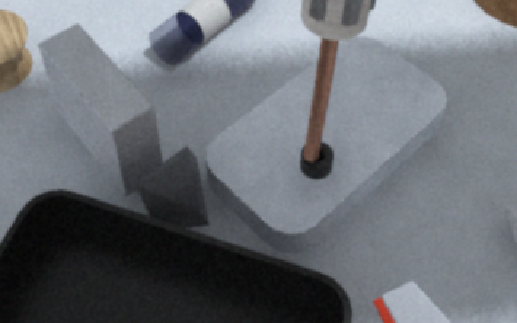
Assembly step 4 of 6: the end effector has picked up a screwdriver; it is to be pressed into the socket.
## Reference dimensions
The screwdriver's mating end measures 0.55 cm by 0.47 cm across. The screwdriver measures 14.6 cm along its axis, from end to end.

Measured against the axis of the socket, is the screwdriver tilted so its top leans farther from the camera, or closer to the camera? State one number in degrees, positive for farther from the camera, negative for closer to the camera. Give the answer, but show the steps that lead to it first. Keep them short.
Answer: If it were straight, the screwdriver would be seen about 34° from end-on
It's seen about 35° from end-on
Its top leans 35 - 34 = 1° farther from the camera, so its leading end points closer to the camera
=> +1
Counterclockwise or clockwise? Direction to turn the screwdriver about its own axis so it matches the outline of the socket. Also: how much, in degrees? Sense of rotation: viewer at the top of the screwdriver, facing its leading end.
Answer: Hard to tell from this view: somewhere between 10° clockwise and 18° counterclockwise. I'd look again from closer, or from another side.
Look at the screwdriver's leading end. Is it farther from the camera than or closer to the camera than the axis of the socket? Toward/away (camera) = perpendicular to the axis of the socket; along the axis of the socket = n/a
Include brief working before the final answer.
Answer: Leading end at [310, 156], socket at [317, 154]
Gap along the axis ≈ 1.6 mm
Pushed straight in, it lands at [310, 159]
Its miss has a component of 5.5 px closer to the camera
Scale that way ≈ 2.28 px/mm
Offset = 5.5 / 2.28 = 2.4 mm
=> Closer
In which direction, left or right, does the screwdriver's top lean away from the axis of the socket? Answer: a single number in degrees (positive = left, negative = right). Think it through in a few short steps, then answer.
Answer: Leading end at [310, 156]
50 mm back along its center line: [325, 68]
If it were straight, that would be at [320, 68]
The difference has a component of 5.3 px right
At about 3.16 px/mm, that's 5.3 / 3.16 = 1.7 mm
Its top leans asin(1.7 / 50) = 2° that way, so its leading end points left
=> -2
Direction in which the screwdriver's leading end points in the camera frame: [-0.02, 0.68, 0.73]
